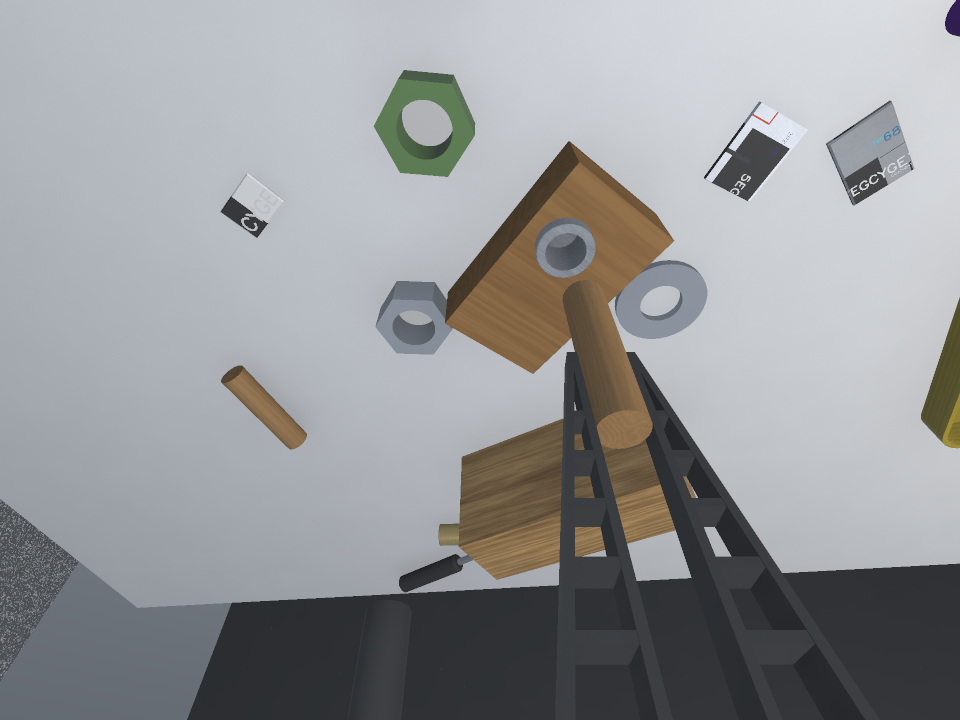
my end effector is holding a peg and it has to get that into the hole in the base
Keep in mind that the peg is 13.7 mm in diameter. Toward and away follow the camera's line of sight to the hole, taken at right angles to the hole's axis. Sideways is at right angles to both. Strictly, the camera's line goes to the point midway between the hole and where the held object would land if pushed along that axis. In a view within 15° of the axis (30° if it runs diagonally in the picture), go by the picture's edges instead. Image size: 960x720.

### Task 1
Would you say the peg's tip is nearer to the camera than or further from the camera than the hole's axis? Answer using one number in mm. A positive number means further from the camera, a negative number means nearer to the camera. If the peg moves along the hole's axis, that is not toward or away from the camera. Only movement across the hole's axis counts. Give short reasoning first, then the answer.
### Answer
Leading end at (583, 297), hole at (565, 252)
Gap along the axis ≈ 36.3 mm
Pushed straight in, it lands at (568, 247)
Its miss has a component of 3.8 px nearer to the camera
Scale that way ≈ 2.26 px/mm
Offset = 3.8 / 2.26 = 1.7 mm
=> -1.7
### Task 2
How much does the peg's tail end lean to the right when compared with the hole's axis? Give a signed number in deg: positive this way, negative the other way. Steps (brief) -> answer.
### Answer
Leading end at (583, 297)
50 mm back along its center line: (615, 403)
If it were straight, that would be at (614, 403)
The difference has a component of 0.7 px to the right
At about 4.02 px/mm, that's 0.7 / 4.02 = 0.2 mm
Its tail end leans asin(0.2 / 50) = 0° that way
=> 0
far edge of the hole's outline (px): (570, 269)
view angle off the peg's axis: 34 deg
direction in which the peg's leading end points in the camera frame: [0.00, -0.64, 0.77]
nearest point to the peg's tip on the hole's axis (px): (580, 302)
